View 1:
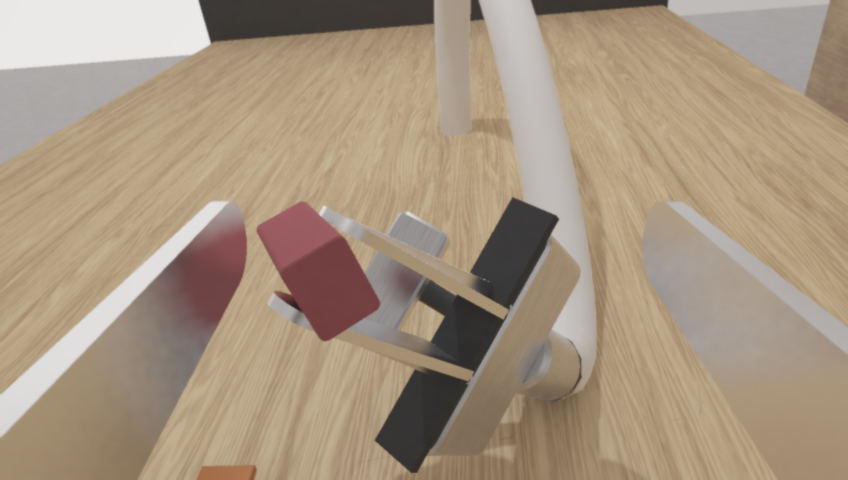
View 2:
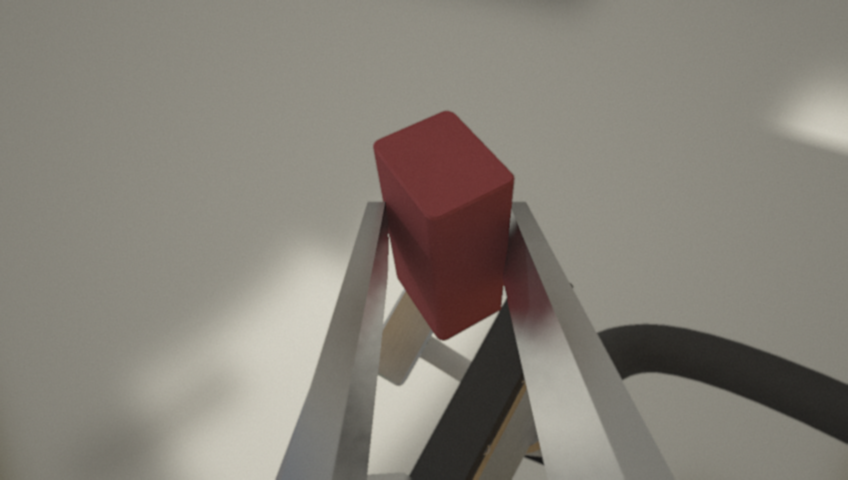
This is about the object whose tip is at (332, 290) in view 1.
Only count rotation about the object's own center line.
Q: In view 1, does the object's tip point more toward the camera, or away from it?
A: Toward

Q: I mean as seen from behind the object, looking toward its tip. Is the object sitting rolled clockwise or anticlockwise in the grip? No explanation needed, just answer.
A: Anticlockwise
